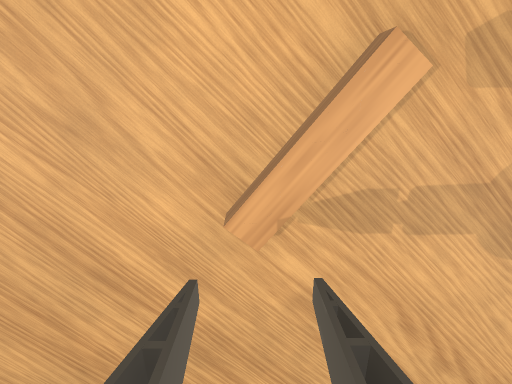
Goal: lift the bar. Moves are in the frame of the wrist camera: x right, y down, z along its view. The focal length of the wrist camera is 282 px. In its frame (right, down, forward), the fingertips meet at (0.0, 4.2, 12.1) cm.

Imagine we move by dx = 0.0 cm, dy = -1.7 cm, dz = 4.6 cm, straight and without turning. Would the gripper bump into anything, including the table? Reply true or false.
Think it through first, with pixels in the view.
Path of the gripper's tip: (255, 290) to (255, 234)
Height above the table: 7.4 cm to 2.5 cm
Nothing is in the way.
Answer: false

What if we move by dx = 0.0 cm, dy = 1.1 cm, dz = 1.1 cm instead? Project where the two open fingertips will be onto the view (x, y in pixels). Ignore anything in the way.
(203, 306) and (308, 305)

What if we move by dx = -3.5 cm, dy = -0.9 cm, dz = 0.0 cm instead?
(115, 269) and (230, 268)

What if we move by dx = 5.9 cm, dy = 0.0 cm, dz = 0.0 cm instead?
(337, 291) and (451, 289)

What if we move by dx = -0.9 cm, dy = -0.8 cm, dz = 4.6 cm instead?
(198, 250) and (281, 249)
